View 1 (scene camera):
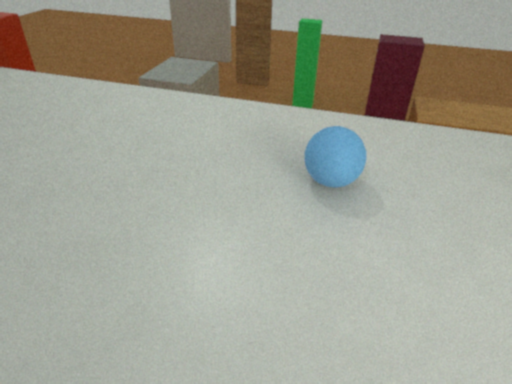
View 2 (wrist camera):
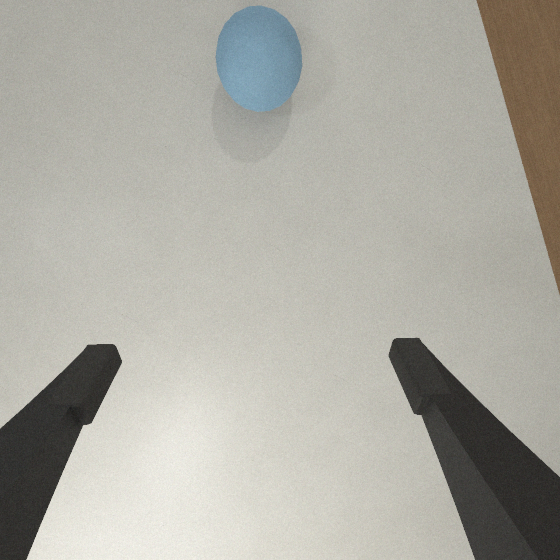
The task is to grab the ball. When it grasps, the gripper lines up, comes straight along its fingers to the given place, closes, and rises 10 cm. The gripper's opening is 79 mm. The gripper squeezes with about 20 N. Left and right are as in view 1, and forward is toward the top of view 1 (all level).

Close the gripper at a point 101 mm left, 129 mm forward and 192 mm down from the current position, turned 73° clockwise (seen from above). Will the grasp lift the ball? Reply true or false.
false
